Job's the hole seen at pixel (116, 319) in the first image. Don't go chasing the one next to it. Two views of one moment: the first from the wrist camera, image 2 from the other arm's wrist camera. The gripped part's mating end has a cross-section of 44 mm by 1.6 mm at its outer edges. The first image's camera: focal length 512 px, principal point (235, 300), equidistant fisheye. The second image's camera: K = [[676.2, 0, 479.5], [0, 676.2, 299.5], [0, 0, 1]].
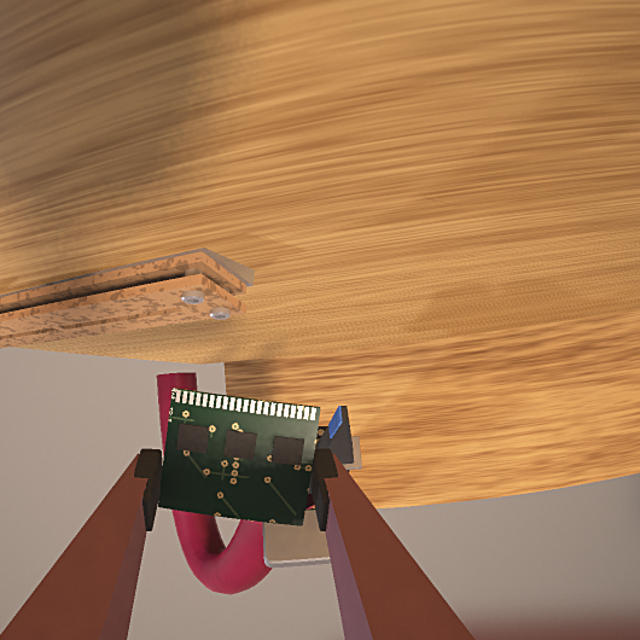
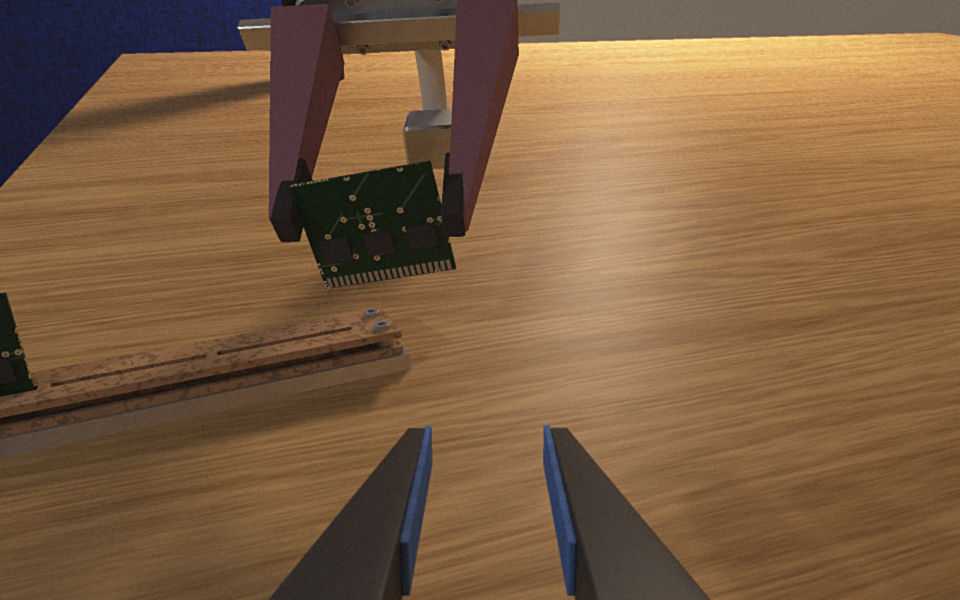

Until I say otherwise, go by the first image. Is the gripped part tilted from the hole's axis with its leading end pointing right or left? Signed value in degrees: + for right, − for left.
6
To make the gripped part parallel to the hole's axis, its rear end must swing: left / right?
Right
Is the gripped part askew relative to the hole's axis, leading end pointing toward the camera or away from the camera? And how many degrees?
14° toward
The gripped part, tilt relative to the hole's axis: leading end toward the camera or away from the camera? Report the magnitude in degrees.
14° toward
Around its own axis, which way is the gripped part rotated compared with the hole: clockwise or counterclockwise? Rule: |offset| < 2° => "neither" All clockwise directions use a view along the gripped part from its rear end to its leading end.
Clockwise
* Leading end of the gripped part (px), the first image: (246, 398)
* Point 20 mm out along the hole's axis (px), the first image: (111, 384)
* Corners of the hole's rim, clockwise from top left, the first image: (59, 326), (176, 307), (183, 311), (66, 329)
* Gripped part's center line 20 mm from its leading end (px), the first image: (237, 463)
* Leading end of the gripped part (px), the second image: (390, 278)
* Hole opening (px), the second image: (286, 340)
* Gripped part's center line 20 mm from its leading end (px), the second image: (374, 224)
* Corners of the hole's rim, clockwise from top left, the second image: (217, 351), (350, 326), (352, 329), (217, 355)
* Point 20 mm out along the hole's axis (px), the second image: (278, 285)
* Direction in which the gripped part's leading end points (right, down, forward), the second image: [0.19, 0.83, 0.53]
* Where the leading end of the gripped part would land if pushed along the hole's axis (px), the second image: (397, 342)
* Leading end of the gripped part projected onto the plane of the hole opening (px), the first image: (246, 324)
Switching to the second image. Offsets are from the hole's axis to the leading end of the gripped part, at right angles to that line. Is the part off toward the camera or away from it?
toward
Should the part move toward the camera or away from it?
away
